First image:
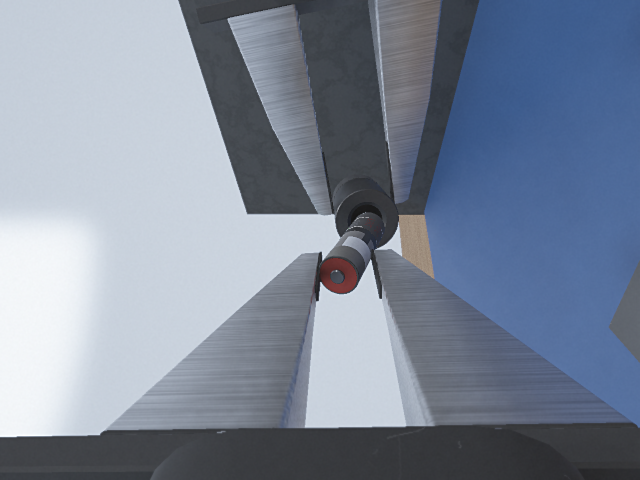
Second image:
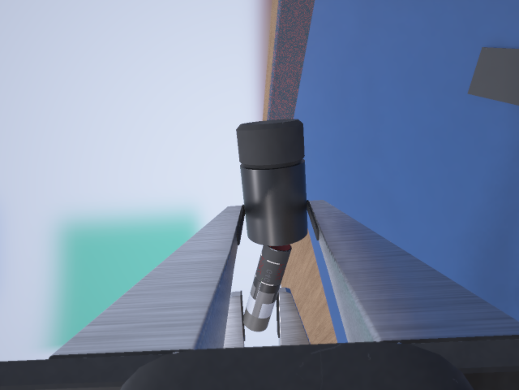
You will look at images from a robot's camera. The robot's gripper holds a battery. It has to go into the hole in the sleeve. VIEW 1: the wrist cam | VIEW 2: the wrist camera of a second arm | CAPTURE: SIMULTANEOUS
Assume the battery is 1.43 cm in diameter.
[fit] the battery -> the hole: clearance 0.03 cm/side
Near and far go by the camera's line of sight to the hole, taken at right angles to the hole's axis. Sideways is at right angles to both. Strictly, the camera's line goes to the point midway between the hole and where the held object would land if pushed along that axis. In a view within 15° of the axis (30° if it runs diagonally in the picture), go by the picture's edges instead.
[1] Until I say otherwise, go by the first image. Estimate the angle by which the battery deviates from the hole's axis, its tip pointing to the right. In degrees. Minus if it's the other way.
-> 18
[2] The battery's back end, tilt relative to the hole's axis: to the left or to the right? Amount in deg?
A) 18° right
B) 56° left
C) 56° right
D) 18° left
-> D
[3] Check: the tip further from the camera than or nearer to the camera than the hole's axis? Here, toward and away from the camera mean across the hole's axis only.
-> further
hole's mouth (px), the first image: [367, 220]
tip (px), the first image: [369, 227]
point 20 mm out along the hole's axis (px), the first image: [372, 232]
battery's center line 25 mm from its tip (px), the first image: [355, 247]
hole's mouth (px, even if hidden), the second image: [277, 232]
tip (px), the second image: [278, 243]
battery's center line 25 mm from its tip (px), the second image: [266, 285]
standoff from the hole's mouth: 6.7 mm
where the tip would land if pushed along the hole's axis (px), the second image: [277, 231]
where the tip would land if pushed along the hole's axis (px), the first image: [367, 223]
